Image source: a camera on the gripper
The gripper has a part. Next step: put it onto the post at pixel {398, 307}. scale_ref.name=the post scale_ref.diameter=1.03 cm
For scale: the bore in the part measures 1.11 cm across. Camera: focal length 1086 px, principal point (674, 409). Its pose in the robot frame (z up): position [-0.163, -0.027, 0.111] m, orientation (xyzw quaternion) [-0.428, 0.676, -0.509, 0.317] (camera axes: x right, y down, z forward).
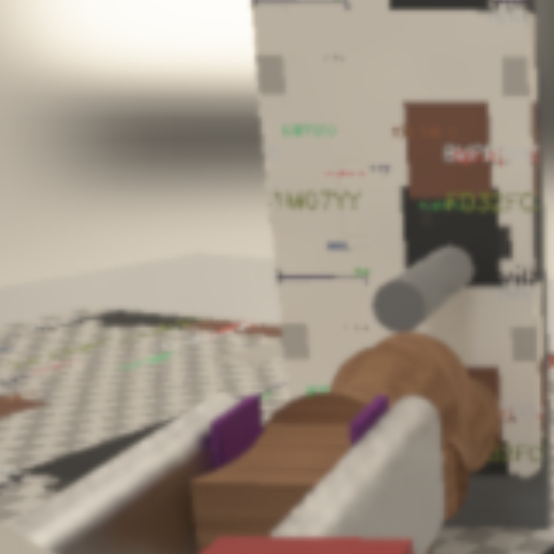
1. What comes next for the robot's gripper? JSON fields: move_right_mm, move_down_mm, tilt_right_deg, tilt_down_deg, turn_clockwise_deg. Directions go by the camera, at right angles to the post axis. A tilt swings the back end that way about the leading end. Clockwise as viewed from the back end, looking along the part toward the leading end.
{"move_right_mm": -5.0, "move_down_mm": -12.9, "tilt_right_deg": 1, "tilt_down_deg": 0, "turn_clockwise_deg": 0}
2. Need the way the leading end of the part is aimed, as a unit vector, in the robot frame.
[0.88, -0.47, 0.00]
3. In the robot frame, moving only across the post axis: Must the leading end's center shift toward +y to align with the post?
yes
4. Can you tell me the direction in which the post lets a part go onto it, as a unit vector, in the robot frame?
[0.89, -0.45, 0.00]
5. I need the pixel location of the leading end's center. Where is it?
(414, 387)
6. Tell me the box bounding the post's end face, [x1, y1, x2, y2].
[372, 280, 425, 332]
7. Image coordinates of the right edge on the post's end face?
(425, 307)
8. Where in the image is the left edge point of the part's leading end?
(358, 386)
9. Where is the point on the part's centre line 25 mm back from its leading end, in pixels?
(373, 426)
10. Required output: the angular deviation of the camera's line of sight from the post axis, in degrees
19
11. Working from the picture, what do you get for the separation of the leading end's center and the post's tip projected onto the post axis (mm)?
11.7
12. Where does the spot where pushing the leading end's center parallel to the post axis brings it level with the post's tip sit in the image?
(429, 371)
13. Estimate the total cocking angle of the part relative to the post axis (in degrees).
1
